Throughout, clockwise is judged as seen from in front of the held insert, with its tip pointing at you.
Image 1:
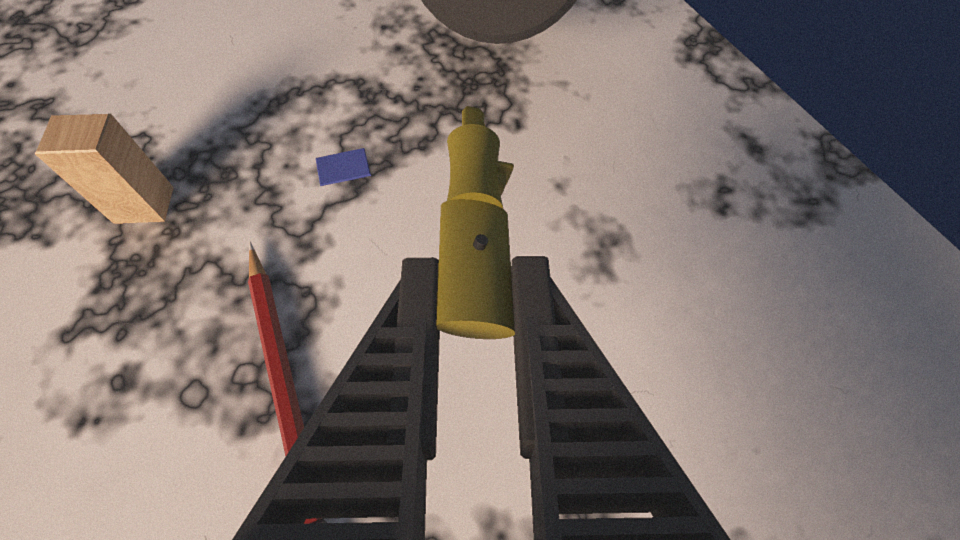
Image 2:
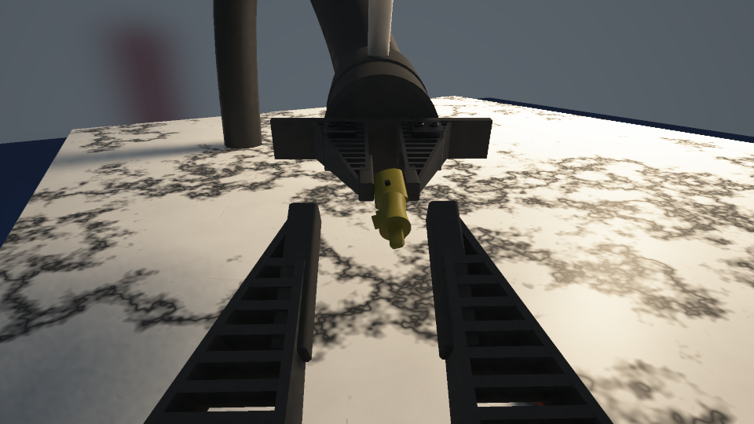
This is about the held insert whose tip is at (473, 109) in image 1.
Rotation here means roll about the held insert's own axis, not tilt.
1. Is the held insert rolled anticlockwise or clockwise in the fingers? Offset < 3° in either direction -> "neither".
Anticlockwise
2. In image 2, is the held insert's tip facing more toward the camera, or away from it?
Toward
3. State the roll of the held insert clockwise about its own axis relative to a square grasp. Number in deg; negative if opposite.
-14.9
